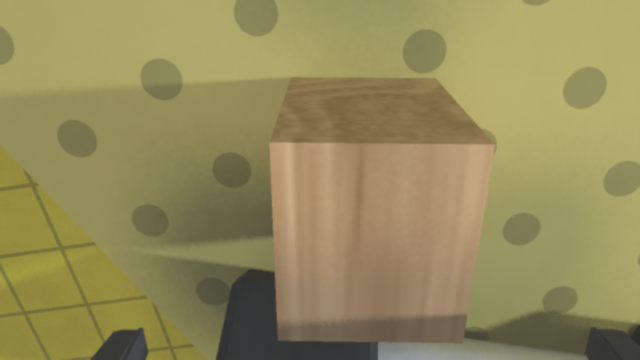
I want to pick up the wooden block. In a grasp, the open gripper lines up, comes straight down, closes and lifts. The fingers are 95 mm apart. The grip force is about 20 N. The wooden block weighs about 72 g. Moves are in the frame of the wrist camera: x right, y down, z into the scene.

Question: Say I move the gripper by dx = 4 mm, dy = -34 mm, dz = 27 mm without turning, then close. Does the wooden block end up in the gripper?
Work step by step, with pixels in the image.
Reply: Open fingertips: (194, 182) and (545, 179)
Their height above the table: 25 mm
Way in: clear.
The fingers overlap it by 32 mm from their tips.
Width at the pads: 42 mm
Once gripped, the pads press on it head-on.
Weight: about 72 g
Center of mass: (366, 193), 2 mm horizontally from the middle of where it's gripped
The pads can hold that.
Answer: Yes

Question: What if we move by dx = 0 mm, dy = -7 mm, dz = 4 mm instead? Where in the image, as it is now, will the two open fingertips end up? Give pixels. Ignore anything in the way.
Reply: (152, 302) and (577, 301)
